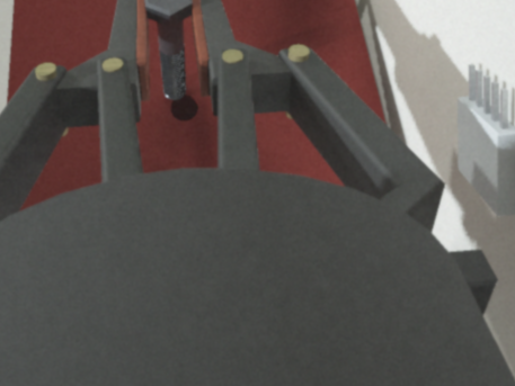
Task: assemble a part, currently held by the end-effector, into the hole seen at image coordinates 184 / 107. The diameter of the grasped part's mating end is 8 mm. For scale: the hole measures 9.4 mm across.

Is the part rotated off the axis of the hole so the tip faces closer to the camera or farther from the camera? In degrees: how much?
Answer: closer, 5 deg

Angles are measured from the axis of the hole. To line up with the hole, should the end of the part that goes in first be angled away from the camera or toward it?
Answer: away

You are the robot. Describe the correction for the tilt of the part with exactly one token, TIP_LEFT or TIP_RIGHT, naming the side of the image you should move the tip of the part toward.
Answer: TIP_RIGHT

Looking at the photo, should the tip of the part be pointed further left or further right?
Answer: It should be pointed further right.

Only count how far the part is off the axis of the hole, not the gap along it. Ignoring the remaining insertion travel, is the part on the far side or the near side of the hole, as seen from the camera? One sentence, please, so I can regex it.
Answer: It is on the far side.

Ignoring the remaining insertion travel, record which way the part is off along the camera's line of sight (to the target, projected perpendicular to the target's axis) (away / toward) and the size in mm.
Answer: Away, 7 mm
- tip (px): (174, 90)
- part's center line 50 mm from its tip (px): (168, 3)
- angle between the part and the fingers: 68 deg
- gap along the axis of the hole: 1 mm
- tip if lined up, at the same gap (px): (184, 107)
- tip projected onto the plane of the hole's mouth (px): (175, 90)
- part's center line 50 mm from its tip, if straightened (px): (152, 21)
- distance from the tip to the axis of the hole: 7 mm
